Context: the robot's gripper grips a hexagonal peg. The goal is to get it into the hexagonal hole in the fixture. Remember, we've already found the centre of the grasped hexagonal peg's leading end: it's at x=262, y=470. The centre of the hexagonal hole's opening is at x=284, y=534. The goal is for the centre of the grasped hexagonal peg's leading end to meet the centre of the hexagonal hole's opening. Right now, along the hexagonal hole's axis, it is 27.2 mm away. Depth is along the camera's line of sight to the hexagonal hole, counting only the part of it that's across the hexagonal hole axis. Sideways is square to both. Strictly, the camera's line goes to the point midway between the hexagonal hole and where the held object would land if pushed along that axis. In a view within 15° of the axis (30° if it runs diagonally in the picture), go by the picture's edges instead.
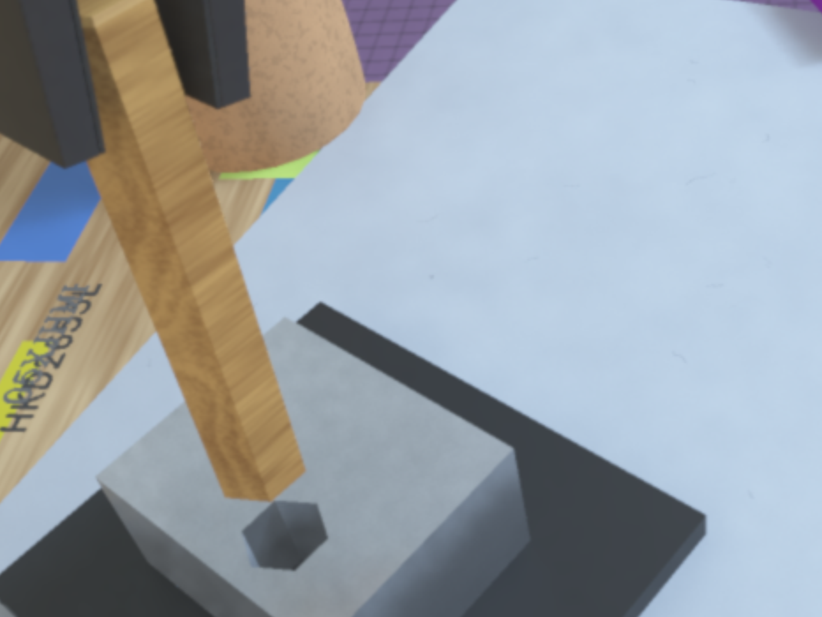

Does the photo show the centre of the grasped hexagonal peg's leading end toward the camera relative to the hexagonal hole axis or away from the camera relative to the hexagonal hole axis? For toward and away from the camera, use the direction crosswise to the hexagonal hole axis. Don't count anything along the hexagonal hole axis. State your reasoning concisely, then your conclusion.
Leading end at x=262, y=470, hexagonal hole at x=284, y=534
Gap along the axis ≈ 27.2 mm
Pushed straight in, it lands at x=294, y=542
Its miss has a component of 11.0 px toward the camera
Scale that way ≈ 3.44 px/mm
Offset = 11.0 / 3.44 = 3.2 mm
Final answer: toward

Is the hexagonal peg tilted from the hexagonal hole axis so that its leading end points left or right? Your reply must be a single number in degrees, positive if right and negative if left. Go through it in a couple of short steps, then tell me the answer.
Leading end at x=262, y=470
50 mm back along its center line: x=198, y=295
If it were straight, that would be at x=187, y=303
The difference has a component of 13.0 px right
At about 5.6 px/mm, that's 13.0 / 5.6 = 2.3 mm
Its tail end leans asin(2.3 / 50) = 3° that way, so its leading end points left
Final answer: -3

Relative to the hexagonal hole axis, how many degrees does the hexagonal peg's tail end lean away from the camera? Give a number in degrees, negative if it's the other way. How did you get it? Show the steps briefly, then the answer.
Leading end at x=262, y=470
50 mm back along its center line: x=198, y=295
If it were straight, that would be at x=187, y=303
The difference has a component of 3.6 px away from the camera
At about 3.56 px/mm, that's 3.6 / 3.56 = 1.0 mm
Its tail end leans asin(1.0 / 50) = 1° that way, so its leading end points toward the camera
Final answer: 1

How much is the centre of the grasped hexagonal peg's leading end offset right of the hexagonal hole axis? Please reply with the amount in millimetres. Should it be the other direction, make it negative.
1.3

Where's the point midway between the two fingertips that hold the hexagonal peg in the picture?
x=124, y=112

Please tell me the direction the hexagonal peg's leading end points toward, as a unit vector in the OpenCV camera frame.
[0.11, 0.70, 0.70]
